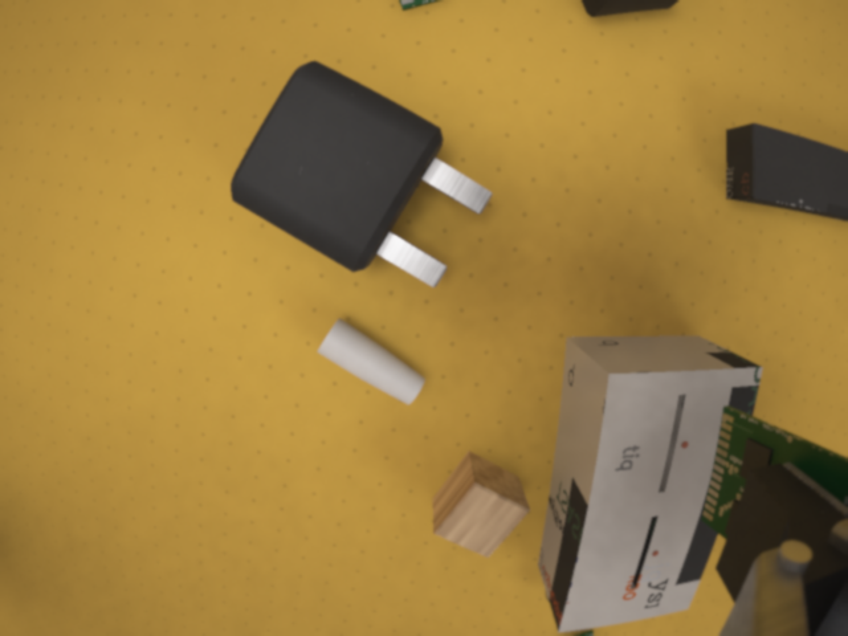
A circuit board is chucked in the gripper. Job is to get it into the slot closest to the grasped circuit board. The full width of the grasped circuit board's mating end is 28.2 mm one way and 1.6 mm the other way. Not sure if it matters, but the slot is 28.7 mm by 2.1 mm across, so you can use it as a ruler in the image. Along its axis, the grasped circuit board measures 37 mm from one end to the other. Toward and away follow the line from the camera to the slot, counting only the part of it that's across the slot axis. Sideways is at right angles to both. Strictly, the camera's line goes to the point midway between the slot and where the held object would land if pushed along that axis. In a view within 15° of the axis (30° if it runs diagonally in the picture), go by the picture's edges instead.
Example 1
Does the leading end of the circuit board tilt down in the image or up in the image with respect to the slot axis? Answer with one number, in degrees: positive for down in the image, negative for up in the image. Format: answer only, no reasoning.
8
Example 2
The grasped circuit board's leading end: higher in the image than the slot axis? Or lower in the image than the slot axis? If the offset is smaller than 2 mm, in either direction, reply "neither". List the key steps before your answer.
Leading end at (715, 465), slot at (672, 445)
Gap along the axis ≈ 18.4 mm
Pushed straight in, it lands at (678, 431)
Its miss has a component of 14.7 px up in the image
Scale that way ≈ 3.86 px/mm
Offset = 14.7 / 3.86 = 3.8 mm
Answer: Higher
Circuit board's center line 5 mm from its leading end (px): (728, 473)
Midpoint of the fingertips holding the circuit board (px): (776, 512)
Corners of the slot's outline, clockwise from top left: (678, 394), (685, 394), (664, 491), (658, 492)
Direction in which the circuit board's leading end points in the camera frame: [-0.11, -0.12, 0.99]
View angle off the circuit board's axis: 49 degrees
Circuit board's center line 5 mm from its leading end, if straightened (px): (726, 475)
